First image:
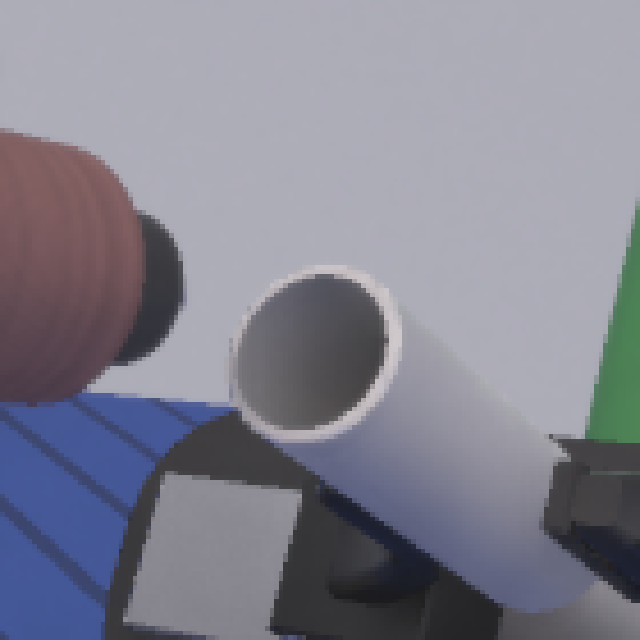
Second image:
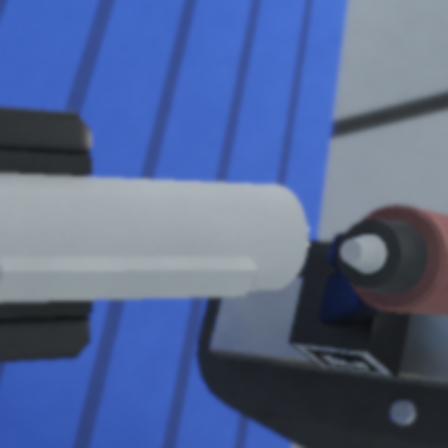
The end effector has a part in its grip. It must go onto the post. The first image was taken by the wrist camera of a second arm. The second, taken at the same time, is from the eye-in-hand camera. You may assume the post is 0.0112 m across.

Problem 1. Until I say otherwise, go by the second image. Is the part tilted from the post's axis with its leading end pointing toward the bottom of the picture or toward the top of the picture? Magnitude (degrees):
6° up
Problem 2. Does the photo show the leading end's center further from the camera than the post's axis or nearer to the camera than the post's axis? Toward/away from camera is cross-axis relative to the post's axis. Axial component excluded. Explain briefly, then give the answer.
The second image: leading end at (273,237), post at (351,251)
The first image: leading end at (309,351), post at (168,295)
Let g be the gap along the axis, d the offset away from the second image's camera, and s the offset downward in the second image
s ≈ -0.3 mm
In the second image it looks 10.0 mm out along the axis: 0.49 g + 0.87 d = 10.0
In the first image it looks 2.3 mm across the axis (down is positive): 0.98 d + 0.22 s = 2.3
Solving: g = 16.1 mm, d = 2.4 mm
=> Further
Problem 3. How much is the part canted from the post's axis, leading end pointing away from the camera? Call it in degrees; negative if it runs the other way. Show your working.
If it were straight, the part would be seen about 34° from end-on
It's seen about 50° from end-on
Its back end leans 50 - 34 = 16° further from the camera, so its leading end points nearer to the camera
=> -16
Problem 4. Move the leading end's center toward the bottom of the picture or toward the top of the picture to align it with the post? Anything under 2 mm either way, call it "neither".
neither
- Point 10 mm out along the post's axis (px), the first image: (256,309)
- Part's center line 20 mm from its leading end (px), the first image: (424,443)
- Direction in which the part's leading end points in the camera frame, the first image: [-0.58, -0.37, -0.72]
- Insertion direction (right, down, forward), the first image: [-0.69, -0.09, -0.72]
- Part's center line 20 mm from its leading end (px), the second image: (145,236)
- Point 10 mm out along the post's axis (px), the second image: (314,245)
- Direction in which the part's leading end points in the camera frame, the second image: [0.88, 0.00, 0.47]
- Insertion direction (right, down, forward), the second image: [0.71, 0.08, 0.70]
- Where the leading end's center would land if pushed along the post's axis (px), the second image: (336,247)
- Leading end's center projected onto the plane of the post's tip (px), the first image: (171,331)
